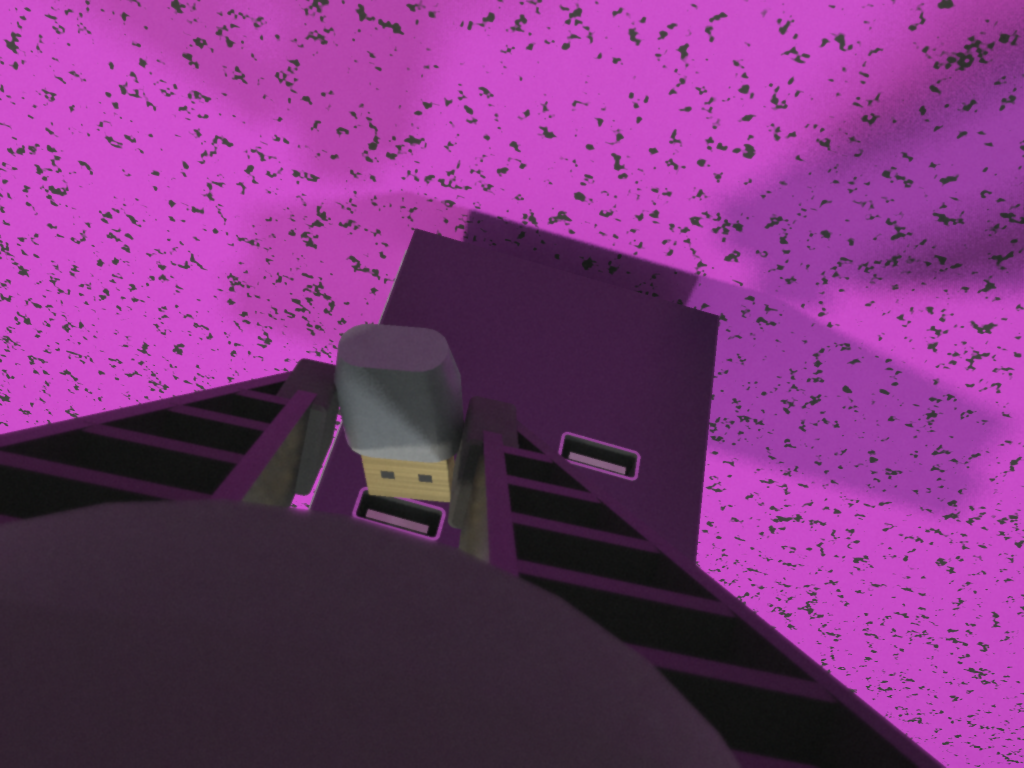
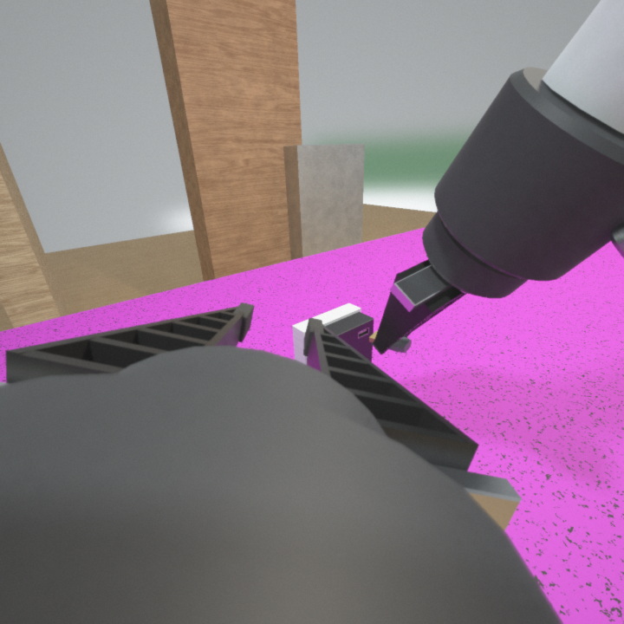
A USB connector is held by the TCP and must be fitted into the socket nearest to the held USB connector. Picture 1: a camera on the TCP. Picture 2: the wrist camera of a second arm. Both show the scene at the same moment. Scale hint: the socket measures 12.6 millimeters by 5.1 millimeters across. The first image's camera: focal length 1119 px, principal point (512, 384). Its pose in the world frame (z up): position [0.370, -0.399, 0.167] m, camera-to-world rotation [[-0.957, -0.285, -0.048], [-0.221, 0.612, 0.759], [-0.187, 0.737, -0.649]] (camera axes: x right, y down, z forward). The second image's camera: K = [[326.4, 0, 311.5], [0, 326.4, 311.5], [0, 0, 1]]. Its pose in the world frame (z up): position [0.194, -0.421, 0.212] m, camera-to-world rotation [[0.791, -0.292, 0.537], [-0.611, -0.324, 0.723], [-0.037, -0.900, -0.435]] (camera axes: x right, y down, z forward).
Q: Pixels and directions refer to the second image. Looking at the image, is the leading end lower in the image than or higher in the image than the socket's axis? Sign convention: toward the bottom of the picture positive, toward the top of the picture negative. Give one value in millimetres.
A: -1.1

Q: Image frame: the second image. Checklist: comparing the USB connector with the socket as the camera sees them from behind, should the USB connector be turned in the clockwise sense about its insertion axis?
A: Yes

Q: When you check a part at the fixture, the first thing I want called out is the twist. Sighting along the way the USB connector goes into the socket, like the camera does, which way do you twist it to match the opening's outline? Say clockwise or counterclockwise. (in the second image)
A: clockwise

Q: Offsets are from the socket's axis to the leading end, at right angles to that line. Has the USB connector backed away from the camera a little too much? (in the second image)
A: No

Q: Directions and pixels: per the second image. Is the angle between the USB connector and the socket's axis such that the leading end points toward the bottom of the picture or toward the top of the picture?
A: Down

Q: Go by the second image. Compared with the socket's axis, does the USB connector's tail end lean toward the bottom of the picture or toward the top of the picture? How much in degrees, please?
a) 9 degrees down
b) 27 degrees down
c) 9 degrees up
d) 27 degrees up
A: c

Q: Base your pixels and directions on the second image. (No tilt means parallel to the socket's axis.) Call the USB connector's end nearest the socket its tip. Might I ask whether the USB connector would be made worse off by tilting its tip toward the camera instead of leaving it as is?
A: Yes

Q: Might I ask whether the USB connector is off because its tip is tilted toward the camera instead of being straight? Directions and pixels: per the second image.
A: Yes
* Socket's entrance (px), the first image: (399, 513)
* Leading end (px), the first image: (412, 486)
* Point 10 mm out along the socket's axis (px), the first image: (408, 477)
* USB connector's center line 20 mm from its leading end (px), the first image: (400, 399)
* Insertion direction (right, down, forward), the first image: [-0.20, 0.62, 0.76]
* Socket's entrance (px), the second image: (363, 332)
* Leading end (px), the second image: (372, 336)
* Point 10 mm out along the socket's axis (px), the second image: (372, 337)
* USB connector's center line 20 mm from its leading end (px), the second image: (395, 342)
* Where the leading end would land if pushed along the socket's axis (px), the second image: (362, 331)
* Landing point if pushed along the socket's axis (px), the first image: (402, 526)
